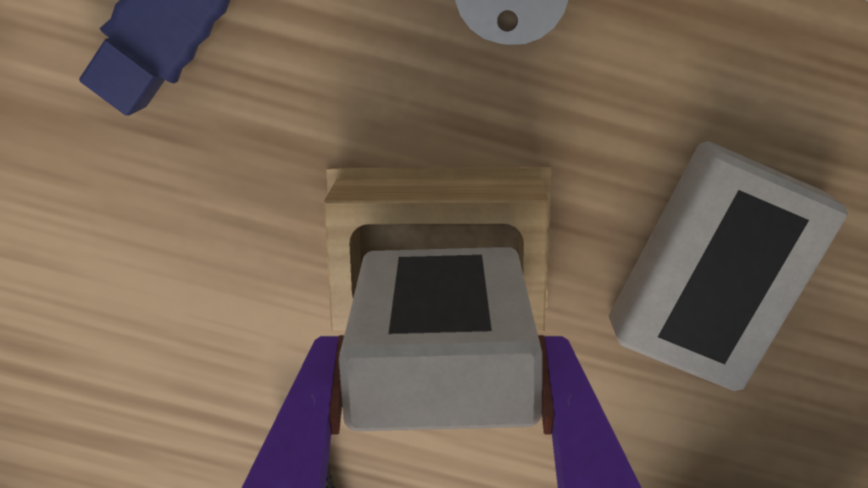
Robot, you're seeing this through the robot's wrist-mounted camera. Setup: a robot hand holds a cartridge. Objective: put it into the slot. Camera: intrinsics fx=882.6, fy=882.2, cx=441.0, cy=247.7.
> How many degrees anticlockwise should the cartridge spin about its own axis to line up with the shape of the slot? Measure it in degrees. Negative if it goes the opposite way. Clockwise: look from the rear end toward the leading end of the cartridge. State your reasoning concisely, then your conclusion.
Across its leading end, its midline runs from (371, 283) to (511, 279)
Matched to the slot, that would run from (371, 282) to (511, 280)
So it's rolled about 1° anticlockwise
Answer: -1

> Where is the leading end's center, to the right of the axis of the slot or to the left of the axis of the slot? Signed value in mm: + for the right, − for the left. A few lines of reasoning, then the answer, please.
Leading end at (441, 281), slot at (436, 268)
Gap along the axis ≈ 1.5 mm
Pushed straight in, it lands at (441, 278)
Its miss has a component of 5.9 px to the right
Scale that way ≈ 5.21 px/mm
Offset = 5.9 / 5.21 = 1.1 mm
Answer: +1.1

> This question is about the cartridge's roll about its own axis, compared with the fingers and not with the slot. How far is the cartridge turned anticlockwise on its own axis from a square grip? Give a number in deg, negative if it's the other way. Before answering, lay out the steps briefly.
Across its leading end, its midline runs from (371, 283) to (511, 279)
Square in the fingers, that would run from (371, 281) to (511, 281)
So it's rolled about 2° anticlockwise
Answer: +2

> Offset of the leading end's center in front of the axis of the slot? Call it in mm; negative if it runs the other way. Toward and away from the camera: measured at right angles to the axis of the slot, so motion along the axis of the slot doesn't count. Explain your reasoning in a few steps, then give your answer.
Leading end at (441, 281), slot at (436, 268)
Gap along the axis ≈ 1.5 mm
Pushed straight in, it lands at (441, 278)
Its miss has a component of 9.7 px away from the viewer
Scale that way ≈ 4.89 px/mm
Offset = 9.7 / 4.89 = 2.0 mm
Answer: -2.0

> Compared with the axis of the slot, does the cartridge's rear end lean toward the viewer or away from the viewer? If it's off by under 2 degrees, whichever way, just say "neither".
neither

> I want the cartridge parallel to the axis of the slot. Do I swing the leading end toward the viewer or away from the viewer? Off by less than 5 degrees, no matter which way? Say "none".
none

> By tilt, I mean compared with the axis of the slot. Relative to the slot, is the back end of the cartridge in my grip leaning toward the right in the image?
Yes

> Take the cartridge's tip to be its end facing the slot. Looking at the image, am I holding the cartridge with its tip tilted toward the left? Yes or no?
Yes
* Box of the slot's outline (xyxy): [348, 223, 524, 311]
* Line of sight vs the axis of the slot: 20 degrees
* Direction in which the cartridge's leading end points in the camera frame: [0.00, -0.33, 0.94]
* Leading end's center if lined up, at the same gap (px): (436, 271)
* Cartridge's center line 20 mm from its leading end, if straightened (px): (438, 323)
